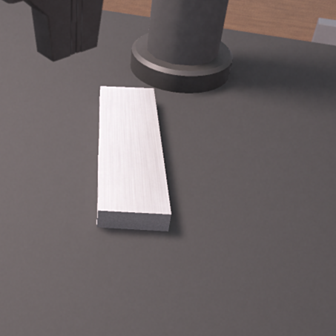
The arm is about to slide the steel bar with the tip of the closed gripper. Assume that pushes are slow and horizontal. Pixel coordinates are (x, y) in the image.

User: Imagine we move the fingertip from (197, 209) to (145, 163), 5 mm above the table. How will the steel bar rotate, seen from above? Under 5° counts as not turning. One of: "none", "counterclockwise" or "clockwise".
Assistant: clockwise
